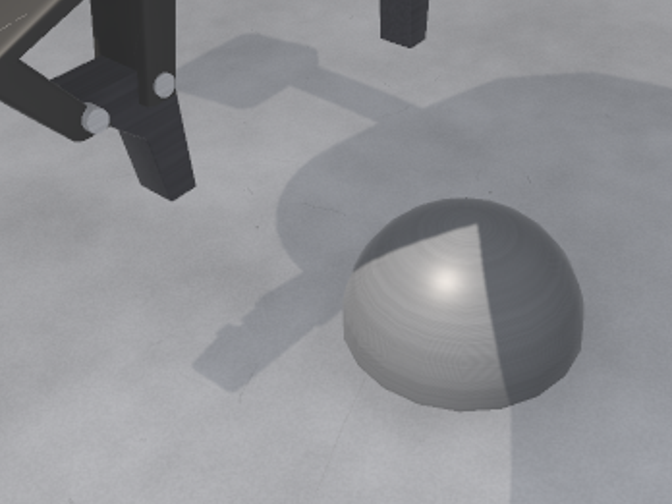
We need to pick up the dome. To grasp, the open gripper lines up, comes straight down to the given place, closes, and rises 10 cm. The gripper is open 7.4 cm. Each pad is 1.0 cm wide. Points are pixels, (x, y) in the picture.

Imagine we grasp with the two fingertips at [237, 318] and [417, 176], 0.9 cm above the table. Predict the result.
The fingers miss it, and close on air.
